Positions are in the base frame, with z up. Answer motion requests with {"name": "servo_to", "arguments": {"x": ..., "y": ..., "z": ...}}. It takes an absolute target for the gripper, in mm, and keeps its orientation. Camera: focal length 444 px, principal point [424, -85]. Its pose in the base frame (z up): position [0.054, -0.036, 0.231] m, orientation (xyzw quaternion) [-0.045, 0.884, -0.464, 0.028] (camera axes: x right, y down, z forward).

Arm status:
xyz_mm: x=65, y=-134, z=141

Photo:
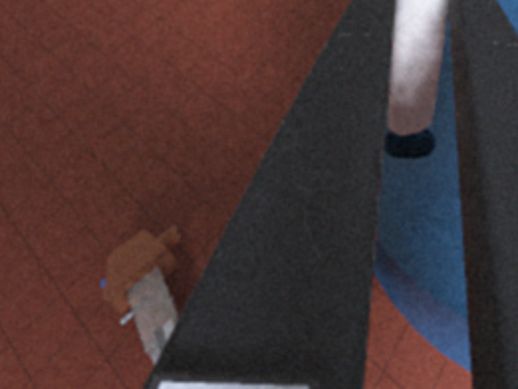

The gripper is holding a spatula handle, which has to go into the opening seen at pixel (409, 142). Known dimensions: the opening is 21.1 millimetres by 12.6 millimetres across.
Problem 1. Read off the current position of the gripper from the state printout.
x=65, y=-134, z=141
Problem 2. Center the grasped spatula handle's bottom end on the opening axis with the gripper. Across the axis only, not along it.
{"name": "servo_to", "arguments": {"x": 67, "y": -141, "z": 141}}
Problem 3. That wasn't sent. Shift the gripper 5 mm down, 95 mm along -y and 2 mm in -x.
{"name": "servo_to", "arguments": {"x": 63, "y": -229, "z": 136}}
